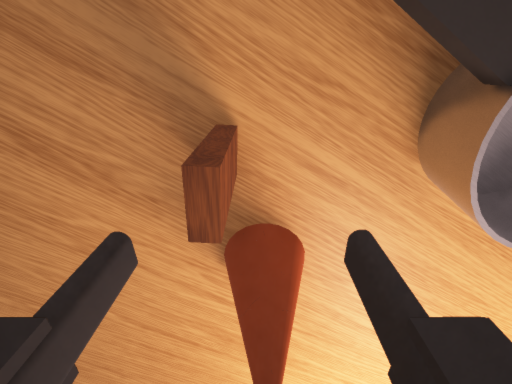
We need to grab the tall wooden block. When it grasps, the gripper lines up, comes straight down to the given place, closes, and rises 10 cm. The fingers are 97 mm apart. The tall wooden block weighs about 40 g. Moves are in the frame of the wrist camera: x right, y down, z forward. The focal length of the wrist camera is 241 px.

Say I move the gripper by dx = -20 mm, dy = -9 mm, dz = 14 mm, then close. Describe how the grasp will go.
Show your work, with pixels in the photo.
Open fingertips: (110, 225) and (295, 223)
Their height above the table: 89 mm
Way in: clear.
The fingers overlap it by 5 mm from their tips.
Width at the pads: 17 mm
Once gripped, the pads press on it head-on.
Weight: about 40 g
Center of mass: (218, 171), 13 mm horizontally from the middle of where it's gripped
The pads can hold that.
Answer: It's held firmly, and lifts cleanly.
